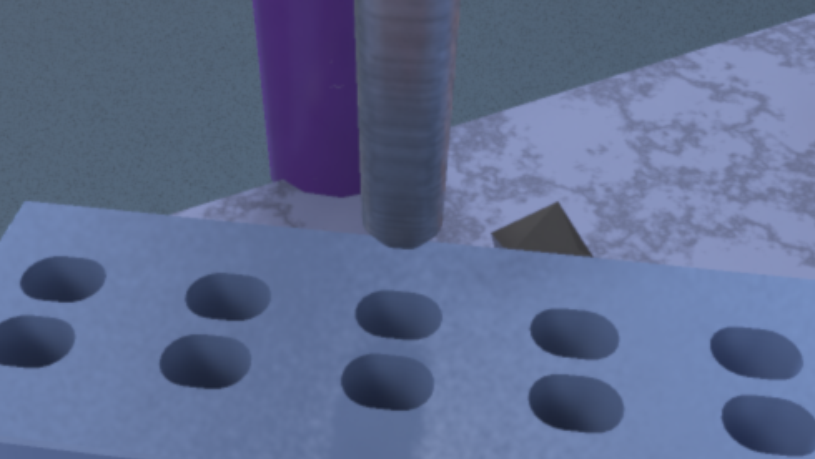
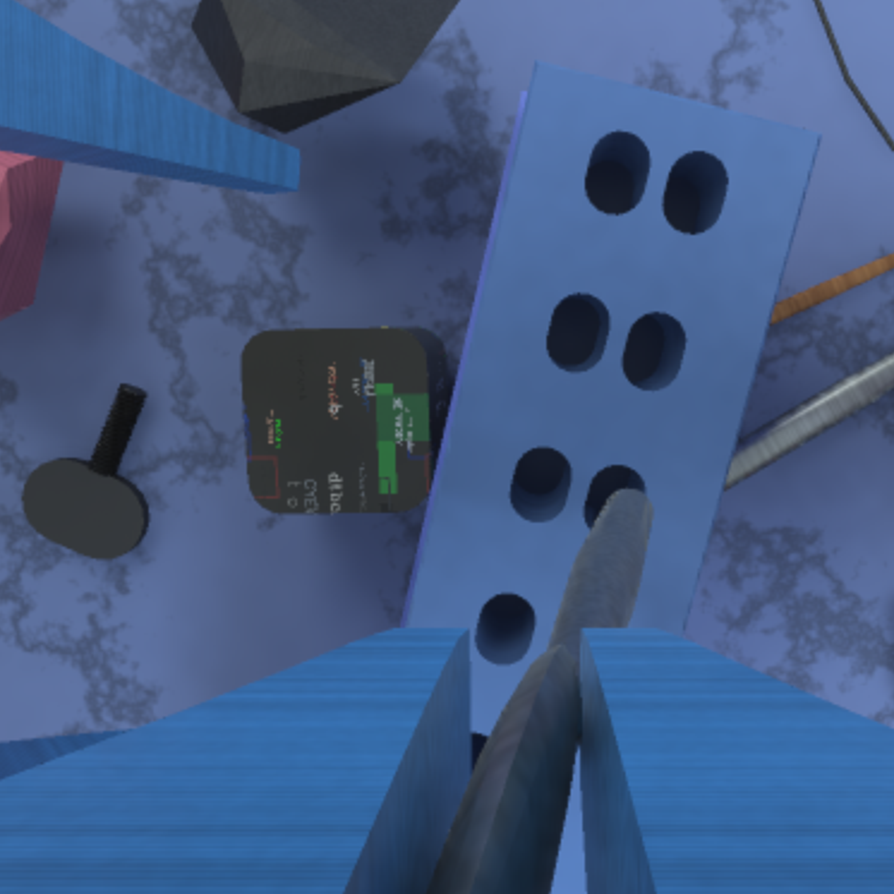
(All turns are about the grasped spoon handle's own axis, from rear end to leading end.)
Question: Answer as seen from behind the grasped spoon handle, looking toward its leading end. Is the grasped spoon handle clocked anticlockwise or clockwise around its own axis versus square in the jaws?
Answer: Clockwise

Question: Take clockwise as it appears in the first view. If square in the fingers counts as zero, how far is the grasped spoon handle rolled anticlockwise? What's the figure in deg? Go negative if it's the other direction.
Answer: -13
